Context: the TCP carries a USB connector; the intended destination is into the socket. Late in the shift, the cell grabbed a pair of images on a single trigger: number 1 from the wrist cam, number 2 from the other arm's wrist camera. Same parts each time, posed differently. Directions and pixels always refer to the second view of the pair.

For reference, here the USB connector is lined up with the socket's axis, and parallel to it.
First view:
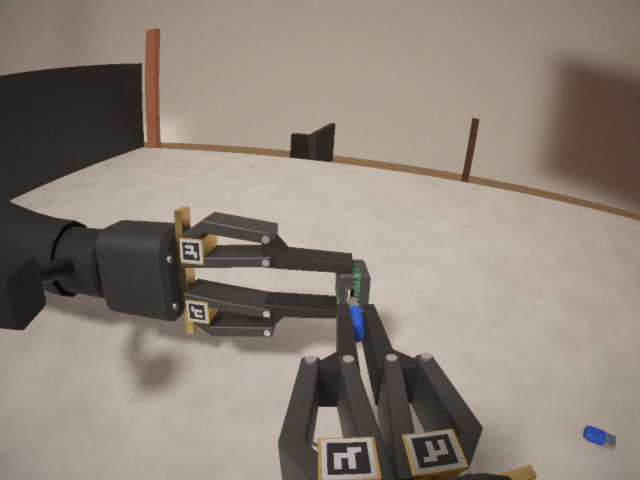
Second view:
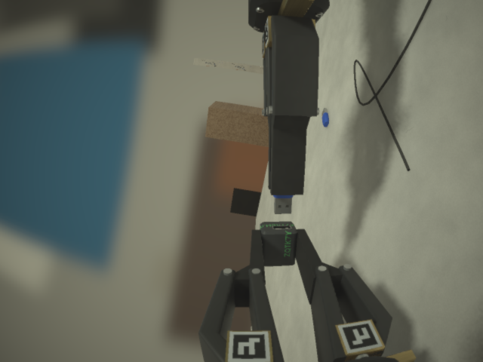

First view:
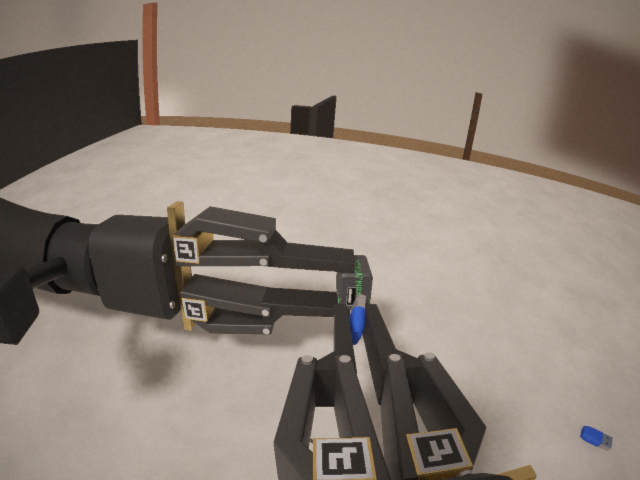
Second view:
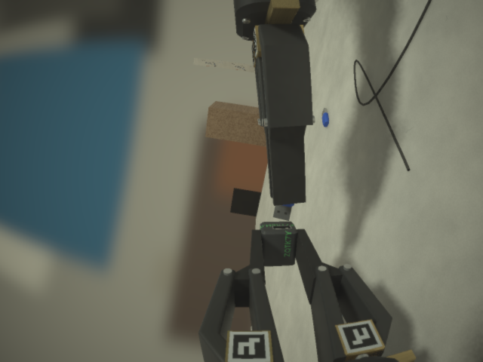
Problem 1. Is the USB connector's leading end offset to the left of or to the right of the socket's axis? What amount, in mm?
Left, 1 mm
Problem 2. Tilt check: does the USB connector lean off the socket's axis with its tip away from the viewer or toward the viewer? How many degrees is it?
Away, 9 degrees
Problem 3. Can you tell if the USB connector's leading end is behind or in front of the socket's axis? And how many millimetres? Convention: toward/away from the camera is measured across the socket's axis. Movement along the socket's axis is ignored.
Behind, 4 mm
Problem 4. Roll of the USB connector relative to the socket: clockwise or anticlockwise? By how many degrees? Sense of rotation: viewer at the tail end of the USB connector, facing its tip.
Clockwise, 18 degrees
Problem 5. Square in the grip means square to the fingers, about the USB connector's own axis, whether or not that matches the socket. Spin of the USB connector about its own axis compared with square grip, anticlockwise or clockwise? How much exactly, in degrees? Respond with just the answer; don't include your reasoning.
Clockwise, 17 degrees
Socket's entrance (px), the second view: (281, 227)
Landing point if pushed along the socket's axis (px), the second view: (280, 225)
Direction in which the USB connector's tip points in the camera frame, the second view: [-0.12, 0.92, 0.38]

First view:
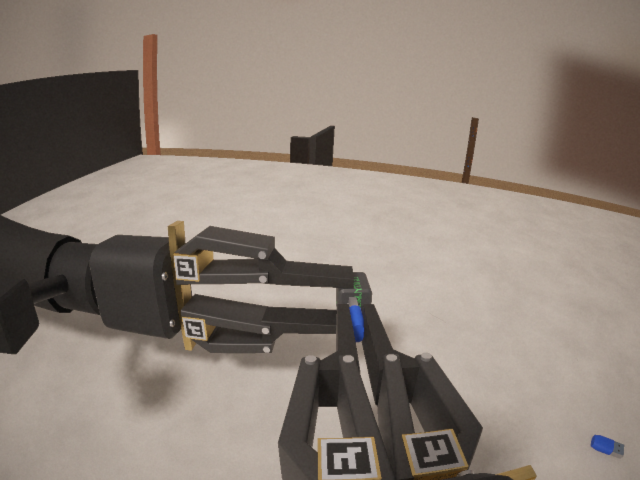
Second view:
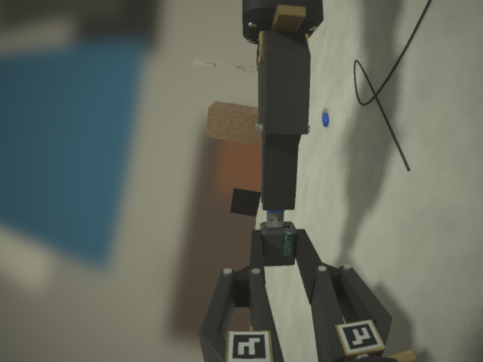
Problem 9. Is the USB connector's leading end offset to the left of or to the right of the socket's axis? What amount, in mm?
Left, 5 mm
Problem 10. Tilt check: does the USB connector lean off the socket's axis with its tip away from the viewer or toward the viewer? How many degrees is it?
0 degrees
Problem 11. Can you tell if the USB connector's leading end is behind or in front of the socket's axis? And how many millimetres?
In front, 1 mm
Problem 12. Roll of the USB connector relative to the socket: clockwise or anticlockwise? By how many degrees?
Clockwise, 1 degree
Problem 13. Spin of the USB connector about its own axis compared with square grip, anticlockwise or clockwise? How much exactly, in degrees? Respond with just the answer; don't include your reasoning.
0 degrees
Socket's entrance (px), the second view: (281, 227)
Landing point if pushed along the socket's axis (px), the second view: (274, 227)
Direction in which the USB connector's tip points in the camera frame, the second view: [-0.01, 0.97, 0.22]

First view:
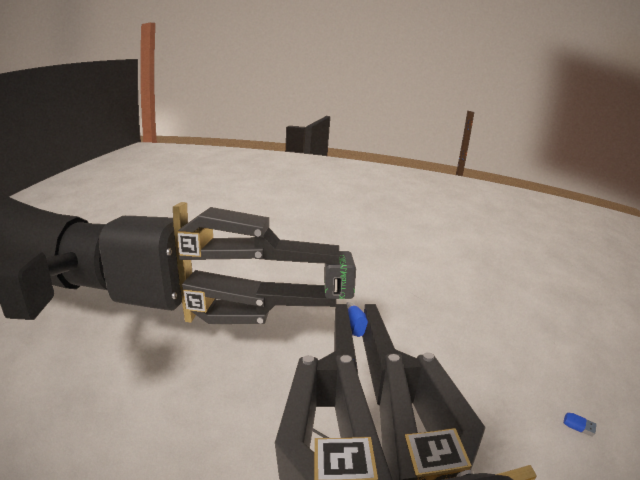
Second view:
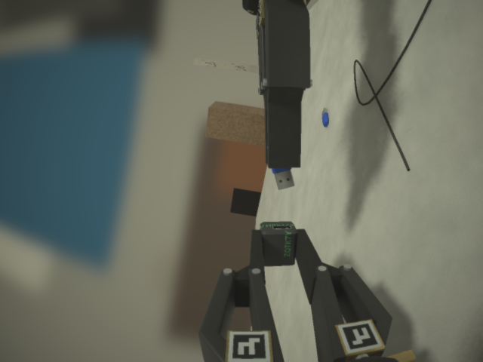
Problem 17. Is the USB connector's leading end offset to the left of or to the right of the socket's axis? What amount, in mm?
Right, 2 mm
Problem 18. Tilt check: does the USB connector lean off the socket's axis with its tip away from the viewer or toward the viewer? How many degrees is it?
Toward, 3 degrees
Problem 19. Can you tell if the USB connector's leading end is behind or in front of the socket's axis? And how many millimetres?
Behind, 5 mm
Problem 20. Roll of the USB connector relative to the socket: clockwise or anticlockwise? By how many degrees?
Clockwise, 16 degrees
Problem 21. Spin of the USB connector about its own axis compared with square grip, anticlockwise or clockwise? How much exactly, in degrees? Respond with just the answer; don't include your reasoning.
Clockwise, 15 degrees
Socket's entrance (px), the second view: (281, 227)
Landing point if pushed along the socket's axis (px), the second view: (285, 224)
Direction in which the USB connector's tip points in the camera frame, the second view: [0.28, 0.95, 0.11]
